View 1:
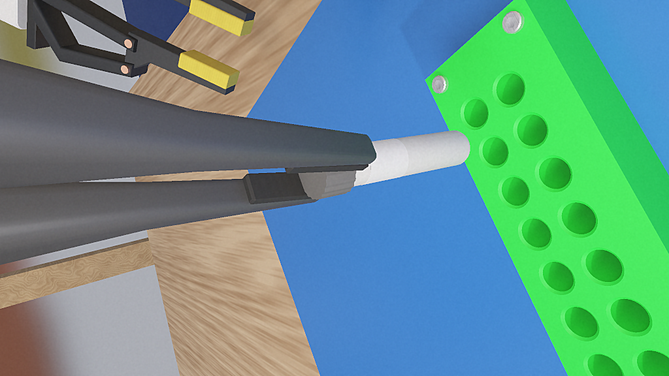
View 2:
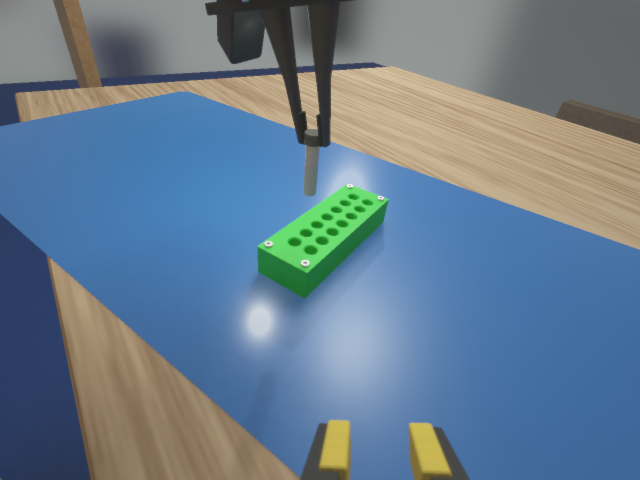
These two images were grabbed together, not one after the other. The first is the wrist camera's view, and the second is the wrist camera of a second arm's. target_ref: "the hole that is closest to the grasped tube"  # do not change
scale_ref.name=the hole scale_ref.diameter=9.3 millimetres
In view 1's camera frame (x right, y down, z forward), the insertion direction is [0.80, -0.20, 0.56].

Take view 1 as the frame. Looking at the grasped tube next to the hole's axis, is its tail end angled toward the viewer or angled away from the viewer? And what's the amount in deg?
Away, 1°
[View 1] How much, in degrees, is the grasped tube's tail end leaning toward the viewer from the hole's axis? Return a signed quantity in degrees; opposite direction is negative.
-1
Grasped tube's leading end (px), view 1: [457, 147]
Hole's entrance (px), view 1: [530, 130]
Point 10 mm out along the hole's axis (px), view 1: [510, 134]
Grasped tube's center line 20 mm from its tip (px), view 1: [398, 157]
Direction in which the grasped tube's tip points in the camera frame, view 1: [0.82, -0.17, 0.54]
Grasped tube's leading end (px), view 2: [309, 193]
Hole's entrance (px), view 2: [306, 232]
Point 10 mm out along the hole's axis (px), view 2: [307, 221]
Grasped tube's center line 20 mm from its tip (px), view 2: [311, 167]
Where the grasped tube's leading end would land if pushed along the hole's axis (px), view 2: [306, 232]
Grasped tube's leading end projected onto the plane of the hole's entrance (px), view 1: [529, 131]
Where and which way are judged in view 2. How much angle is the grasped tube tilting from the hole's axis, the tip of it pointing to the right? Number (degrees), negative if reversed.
1
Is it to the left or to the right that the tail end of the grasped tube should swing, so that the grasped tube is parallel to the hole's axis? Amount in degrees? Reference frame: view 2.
Right, 1°
